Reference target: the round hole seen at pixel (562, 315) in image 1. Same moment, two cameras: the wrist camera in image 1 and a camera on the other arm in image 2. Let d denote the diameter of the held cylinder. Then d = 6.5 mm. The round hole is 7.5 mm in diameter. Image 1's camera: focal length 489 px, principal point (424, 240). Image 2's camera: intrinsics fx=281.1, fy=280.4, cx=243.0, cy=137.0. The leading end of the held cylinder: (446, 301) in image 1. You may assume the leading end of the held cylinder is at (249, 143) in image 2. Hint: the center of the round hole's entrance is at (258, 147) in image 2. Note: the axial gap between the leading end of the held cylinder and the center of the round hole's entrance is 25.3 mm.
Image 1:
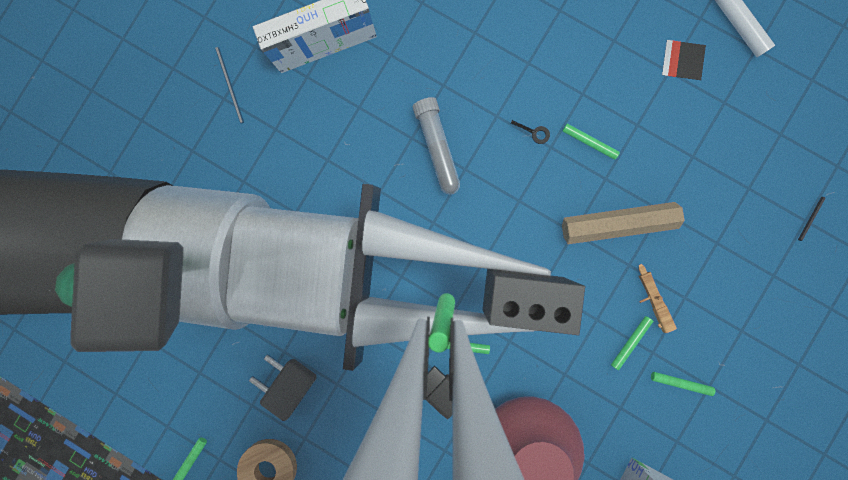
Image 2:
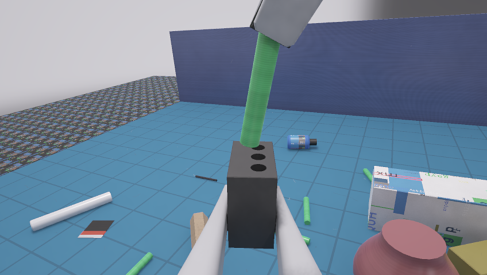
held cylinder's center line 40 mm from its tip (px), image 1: (439, 339)
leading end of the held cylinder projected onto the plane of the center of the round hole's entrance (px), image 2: (248, 206)
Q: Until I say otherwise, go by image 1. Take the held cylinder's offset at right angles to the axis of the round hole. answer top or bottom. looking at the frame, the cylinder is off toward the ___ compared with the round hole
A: top
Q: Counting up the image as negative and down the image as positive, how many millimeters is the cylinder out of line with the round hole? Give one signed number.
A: -10 mm
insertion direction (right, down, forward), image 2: [0.00, 0.92, 0.38]
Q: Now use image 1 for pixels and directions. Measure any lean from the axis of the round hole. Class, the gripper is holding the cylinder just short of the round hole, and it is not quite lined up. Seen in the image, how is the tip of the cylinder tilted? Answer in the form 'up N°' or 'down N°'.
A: up 9°
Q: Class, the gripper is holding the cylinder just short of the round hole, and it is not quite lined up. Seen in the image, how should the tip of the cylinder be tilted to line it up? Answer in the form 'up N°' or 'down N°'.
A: down 9°
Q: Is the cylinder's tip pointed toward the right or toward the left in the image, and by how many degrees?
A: Toward the right, 4°
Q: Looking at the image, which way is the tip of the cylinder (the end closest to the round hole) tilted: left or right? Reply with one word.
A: right
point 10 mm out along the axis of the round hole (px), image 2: (258, 130)
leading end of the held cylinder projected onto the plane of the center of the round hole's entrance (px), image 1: (446, 292)
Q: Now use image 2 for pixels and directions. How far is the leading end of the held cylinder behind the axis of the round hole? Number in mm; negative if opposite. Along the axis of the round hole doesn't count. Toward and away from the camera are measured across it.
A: -52
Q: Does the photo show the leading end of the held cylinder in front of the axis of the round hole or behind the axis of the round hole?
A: in front
